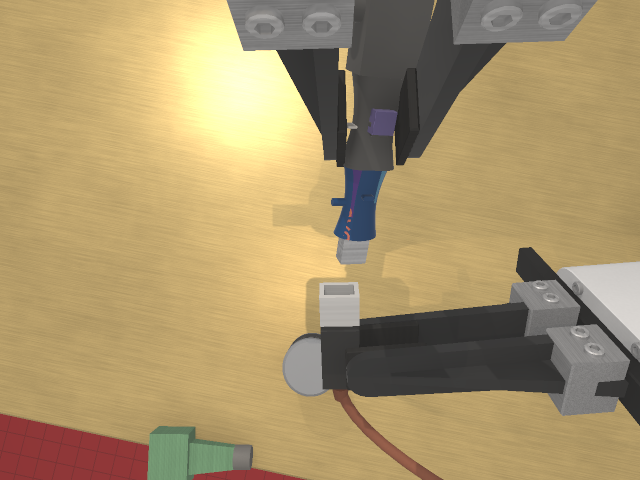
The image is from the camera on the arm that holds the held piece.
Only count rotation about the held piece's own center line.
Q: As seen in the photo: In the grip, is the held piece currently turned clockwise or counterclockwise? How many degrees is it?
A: counterclockwise, 17°
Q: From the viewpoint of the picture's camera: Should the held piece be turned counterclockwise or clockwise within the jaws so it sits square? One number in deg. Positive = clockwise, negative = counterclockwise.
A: +17
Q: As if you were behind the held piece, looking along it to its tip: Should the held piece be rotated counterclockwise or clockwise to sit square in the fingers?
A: clockwise
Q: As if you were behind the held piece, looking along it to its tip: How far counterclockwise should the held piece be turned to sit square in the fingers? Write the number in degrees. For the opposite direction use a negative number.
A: -17
